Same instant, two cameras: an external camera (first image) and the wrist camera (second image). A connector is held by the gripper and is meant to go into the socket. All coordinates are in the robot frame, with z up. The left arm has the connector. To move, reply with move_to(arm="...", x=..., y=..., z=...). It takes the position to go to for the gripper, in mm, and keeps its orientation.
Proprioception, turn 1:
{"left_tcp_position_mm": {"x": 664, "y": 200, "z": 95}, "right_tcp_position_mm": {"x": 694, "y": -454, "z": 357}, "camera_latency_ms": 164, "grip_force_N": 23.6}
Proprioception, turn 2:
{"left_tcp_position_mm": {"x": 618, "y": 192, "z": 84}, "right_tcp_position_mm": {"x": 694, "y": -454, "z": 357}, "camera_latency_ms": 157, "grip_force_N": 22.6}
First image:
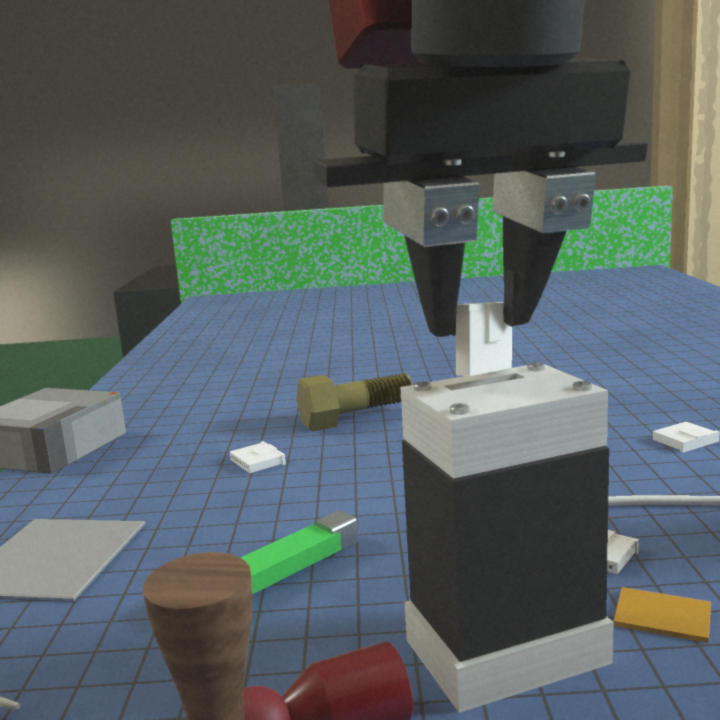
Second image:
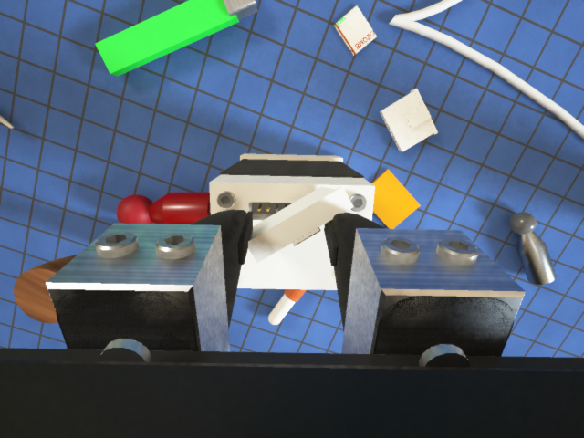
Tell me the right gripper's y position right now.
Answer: -454 mm
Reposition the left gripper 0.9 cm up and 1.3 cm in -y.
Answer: move_to(arm="left", x=618, y=179, z=93)
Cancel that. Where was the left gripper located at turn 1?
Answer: {"x": 664, "y": 200, "z": 95}
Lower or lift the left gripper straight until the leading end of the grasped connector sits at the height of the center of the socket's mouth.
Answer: move_to(arm="left", x=618, y=192, z=81)
